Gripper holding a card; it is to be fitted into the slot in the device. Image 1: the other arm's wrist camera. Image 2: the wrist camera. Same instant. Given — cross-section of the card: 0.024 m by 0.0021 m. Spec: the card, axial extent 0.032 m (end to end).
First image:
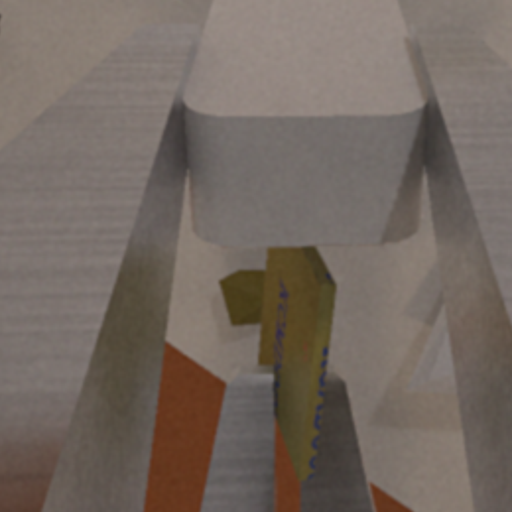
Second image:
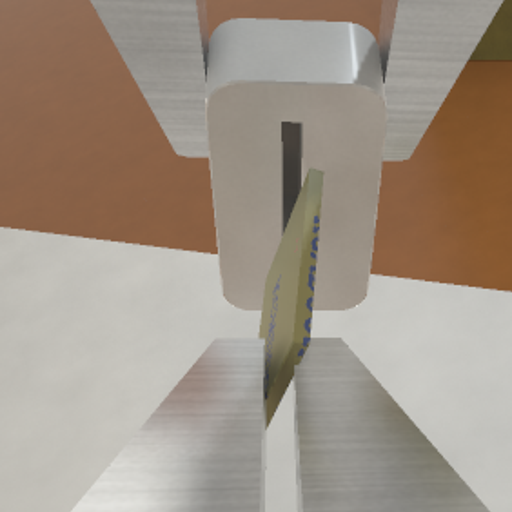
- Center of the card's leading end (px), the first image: [302, 233]
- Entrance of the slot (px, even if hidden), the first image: [301, 170]
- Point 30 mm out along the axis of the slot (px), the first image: [303, 357]
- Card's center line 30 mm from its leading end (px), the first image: [284, 409]
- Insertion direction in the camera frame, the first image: [0.03, -0.91, -0.41]
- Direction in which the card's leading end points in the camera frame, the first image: [0.13, -0.91, -0.40]
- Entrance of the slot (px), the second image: [291, 189]
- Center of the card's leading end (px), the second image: [293, 227]
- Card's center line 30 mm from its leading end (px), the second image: [276, 385]
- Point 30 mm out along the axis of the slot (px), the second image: [296, 333]
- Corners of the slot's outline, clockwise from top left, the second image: [281, 121], [302, 122], [300, 246], [282, 246]
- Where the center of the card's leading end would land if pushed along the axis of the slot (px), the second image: [291, 187]
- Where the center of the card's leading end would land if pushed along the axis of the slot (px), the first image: [301, 171]
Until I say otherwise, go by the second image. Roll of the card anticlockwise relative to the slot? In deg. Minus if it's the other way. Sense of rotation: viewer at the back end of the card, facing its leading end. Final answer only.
-16
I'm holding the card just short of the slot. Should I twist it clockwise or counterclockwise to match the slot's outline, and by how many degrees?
Counterclockwise, 16 degrees.
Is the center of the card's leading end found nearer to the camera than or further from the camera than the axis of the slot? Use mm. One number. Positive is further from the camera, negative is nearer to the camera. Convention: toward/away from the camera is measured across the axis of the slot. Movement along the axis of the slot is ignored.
-0.3
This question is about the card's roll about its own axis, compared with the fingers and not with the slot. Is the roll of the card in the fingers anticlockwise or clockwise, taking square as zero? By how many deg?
Clockwise, 16°
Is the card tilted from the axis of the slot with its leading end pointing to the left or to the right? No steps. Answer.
Right
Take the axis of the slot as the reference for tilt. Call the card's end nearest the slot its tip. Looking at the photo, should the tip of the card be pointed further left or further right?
It should be pointed further left.
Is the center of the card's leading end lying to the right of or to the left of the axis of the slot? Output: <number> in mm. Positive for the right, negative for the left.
0.0
